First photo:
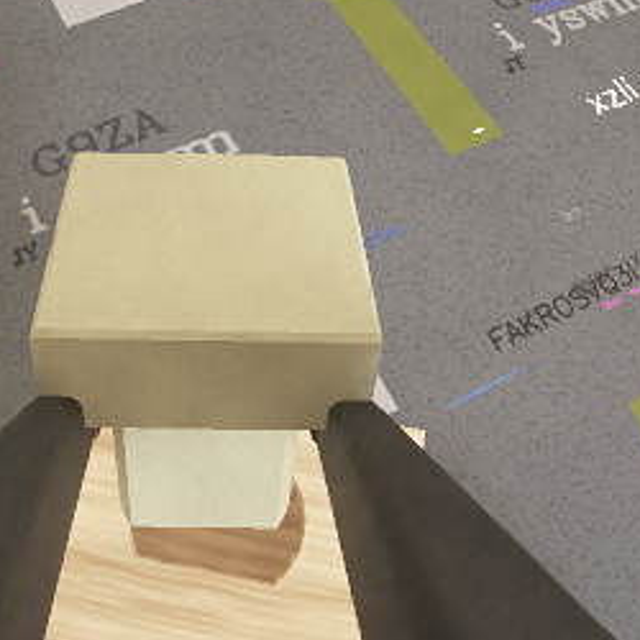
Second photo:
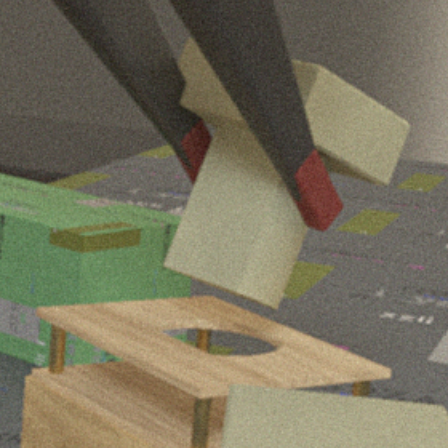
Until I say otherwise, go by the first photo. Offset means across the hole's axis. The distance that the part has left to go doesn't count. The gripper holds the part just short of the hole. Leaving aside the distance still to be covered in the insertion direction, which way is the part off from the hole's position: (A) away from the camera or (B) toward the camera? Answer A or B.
A
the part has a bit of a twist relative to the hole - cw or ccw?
ccw
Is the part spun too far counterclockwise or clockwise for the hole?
Counterclockwise
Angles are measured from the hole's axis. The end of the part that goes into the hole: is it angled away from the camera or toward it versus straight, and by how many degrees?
Toward the camera, 20°
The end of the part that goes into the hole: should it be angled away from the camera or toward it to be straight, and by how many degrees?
Away from the camera, 20°
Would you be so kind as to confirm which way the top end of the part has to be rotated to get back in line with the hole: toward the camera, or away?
Toward
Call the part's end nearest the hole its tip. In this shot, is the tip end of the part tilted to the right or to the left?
It's tilted to the left.
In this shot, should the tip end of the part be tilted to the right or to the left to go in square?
It should be tilted to the right.
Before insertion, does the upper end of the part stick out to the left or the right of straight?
right
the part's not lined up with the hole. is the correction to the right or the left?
to the right
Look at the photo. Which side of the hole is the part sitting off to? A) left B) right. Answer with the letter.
A
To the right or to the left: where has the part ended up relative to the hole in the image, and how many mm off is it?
To the left, 1 mm
